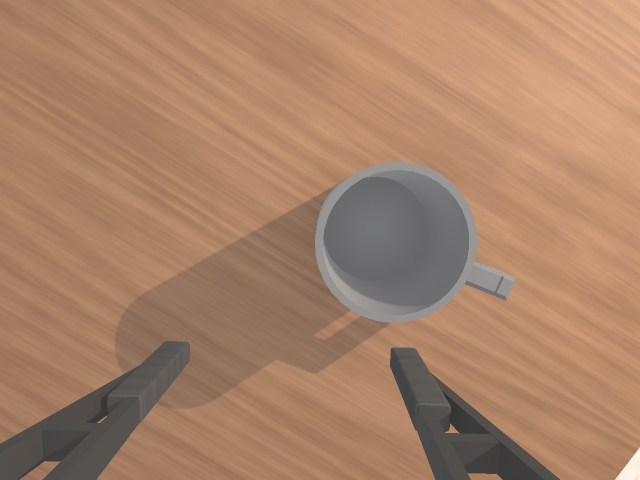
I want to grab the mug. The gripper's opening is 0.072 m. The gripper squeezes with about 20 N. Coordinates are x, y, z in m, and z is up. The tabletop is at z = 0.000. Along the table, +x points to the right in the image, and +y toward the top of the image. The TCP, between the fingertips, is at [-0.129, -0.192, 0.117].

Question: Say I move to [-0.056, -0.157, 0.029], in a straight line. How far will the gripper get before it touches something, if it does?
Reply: About 0.054 m

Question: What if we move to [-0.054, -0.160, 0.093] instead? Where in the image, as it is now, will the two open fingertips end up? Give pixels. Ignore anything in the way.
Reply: [389, 252] and [565, 257]

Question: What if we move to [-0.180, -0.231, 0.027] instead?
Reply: [156, 355] and [278, 358]

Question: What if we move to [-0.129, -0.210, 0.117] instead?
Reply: [191, 399] and [389, 404]
